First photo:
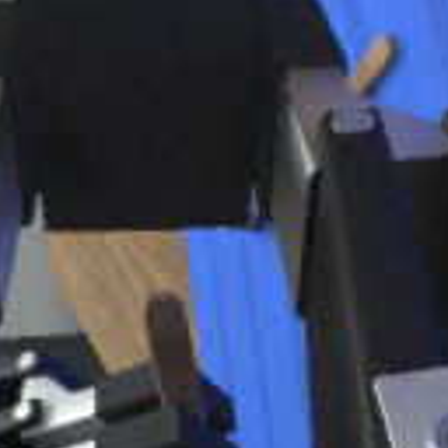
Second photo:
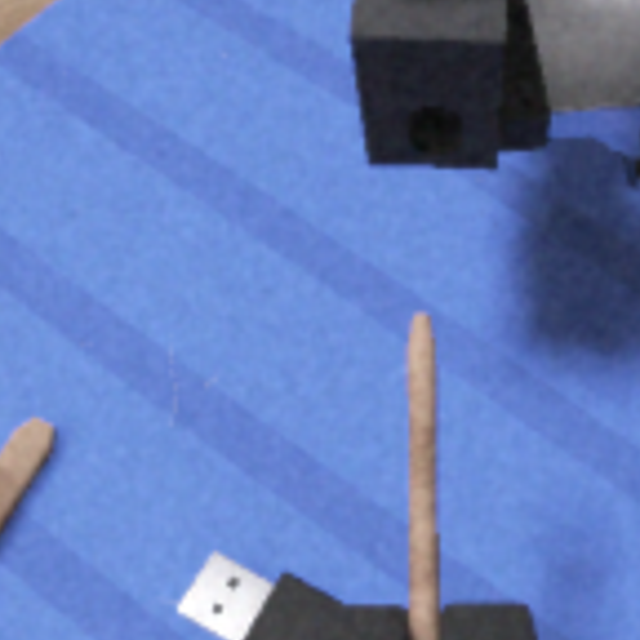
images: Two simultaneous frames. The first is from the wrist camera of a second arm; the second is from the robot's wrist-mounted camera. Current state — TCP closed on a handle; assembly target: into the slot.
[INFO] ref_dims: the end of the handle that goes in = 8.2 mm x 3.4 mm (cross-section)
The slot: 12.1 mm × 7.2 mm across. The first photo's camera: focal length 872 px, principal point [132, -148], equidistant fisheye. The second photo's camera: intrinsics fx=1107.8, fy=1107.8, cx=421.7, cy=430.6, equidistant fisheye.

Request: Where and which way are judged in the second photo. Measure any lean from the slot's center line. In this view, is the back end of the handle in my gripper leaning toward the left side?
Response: No

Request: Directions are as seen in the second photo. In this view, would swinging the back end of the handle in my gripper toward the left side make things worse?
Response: No

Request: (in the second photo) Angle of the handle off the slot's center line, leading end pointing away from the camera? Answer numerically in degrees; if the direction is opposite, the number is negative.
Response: -7

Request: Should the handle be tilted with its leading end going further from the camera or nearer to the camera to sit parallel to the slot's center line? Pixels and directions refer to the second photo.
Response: Further

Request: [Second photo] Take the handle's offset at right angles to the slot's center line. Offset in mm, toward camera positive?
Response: 3.5 mm

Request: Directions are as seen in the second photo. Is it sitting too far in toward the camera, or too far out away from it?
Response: Too far in toward the camera
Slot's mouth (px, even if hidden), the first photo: [180, 191]
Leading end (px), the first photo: [159, 295]
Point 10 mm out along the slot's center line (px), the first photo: [179, 231]
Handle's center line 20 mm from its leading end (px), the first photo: [172, 357]
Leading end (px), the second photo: [421, 319]
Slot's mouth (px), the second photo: [435, 131]
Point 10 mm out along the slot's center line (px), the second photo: [430, 197]
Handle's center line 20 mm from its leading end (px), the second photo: [423, 487]
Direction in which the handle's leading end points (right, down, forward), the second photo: [-0.01, -0.99, 0.16]
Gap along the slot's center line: 28.4 mm
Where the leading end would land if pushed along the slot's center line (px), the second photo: [434, 117]
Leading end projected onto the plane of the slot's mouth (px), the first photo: [158, 191]

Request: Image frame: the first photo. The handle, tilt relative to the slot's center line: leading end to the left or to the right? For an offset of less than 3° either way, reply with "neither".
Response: Left

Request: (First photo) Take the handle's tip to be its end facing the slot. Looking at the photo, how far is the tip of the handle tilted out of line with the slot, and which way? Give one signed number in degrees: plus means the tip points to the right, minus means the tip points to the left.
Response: -7°
